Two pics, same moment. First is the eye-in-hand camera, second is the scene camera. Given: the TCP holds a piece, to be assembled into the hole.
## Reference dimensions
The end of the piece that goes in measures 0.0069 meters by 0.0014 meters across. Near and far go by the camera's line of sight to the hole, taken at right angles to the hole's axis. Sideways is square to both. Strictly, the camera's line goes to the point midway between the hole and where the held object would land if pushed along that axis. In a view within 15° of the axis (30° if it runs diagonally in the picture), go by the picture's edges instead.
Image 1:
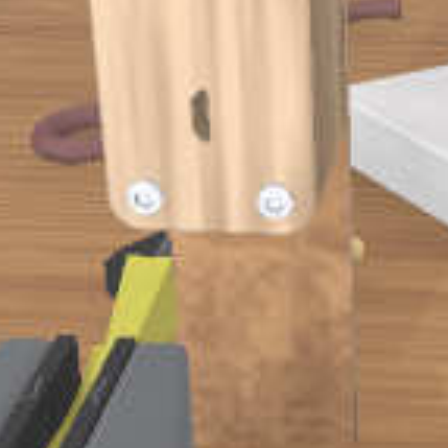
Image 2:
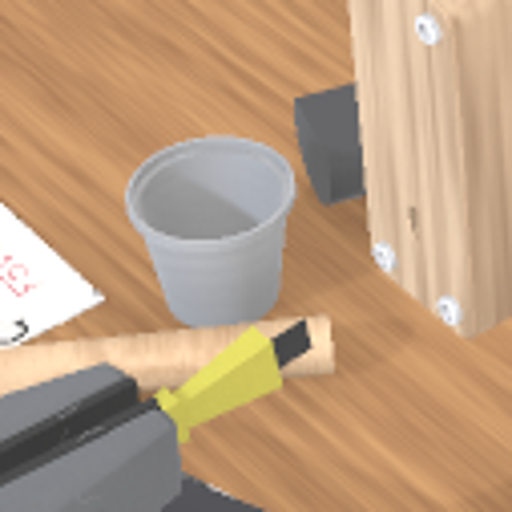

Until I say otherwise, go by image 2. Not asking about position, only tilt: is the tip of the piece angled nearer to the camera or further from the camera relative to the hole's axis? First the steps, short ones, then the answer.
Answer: If it were straight, the piece would be seen about 67° from end-on
It's seen about 73° from end-on
Its back end leans 73 - 67 = 6° further from the camera, so its tip points nearer to the camera
Final answer: Nearer
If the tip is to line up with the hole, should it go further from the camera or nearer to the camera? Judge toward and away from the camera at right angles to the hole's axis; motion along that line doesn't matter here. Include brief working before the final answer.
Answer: Image 2: tip at [306, 331], hole at [412, 223]
Image 1: tip at [168, 257], hole at [200, 116]
Let g be the gap along the axis, d the offset away from image 2's camera, and s the offset downward in image 2
s ≈ 7.4 mm
In image 2 it looks 23.7 mm out along the axis: 0.9 g + 0.43 d = 23.7
In image 1 it looks 17.6 mm out along the axis: 0.4 g + 0.89 d + 0.24 s = 17.6
Solving: g = 22.7 mm, d = 7.6 mm
Final answer: Nearer
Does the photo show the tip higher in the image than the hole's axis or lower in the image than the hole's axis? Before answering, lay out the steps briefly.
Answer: Tip at [306, 331], hole at [412, 223]
Gap along the axis ≈ 22.7 mm
Pushed straight in, it lands at [416, 272]
Its miss has a component of 44.9 px toward the bottom of the picture
Scale that way ≈ 6.07 px/mm
Offset = 44.9 / 6.07 = 7.4 mm
Final answer: Lower
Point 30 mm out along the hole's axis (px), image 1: [151, 203]
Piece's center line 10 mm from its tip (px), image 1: [150, 300]
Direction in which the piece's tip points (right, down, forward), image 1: [0.05, -0.57, 0.82]
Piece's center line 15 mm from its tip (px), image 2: [232, 378]
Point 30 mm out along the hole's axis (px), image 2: [265, 301]
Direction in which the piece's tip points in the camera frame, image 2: [0.82, -0.45, 0.36]
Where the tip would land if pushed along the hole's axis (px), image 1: [203, 189]
